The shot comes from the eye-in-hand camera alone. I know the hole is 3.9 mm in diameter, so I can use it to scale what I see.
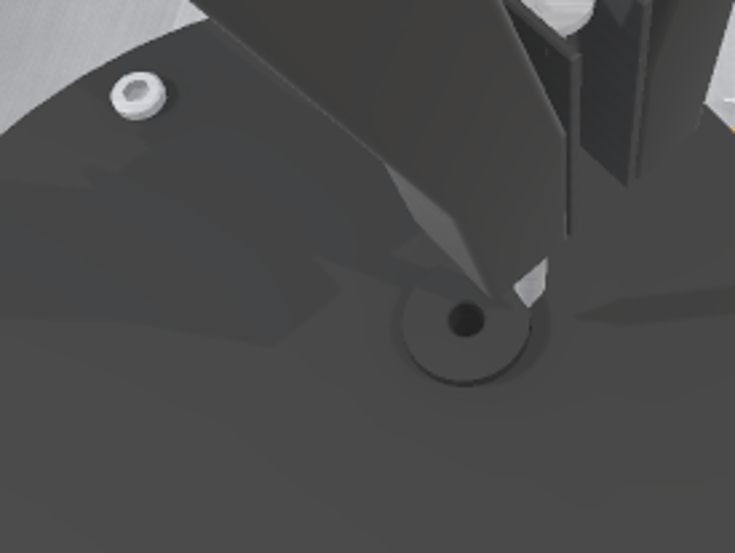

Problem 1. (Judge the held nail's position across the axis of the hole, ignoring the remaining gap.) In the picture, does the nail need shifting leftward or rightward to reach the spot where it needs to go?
It needs shifting leftward.
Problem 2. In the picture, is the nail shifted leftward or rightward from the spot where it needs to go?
It's shifted rightward.
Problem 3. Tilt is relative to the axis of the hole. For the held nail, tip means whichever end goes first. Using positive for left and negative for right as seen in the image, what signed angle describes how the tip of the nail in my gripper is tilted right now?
3°
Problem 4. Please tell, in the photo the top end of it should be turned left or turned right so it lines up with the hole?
left
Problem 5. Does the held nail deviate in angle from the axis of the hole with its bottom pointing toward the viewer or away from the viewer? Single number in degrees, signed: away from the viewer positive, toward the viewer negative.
-2
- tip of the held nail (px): x=528, y=304
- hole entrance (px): x=466, y=318
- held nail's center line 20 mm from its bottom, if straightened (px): x=522, y=221
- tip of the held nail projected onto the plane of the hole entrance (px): x=529, y=313
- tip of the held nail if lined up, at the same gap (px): x=465, y=309
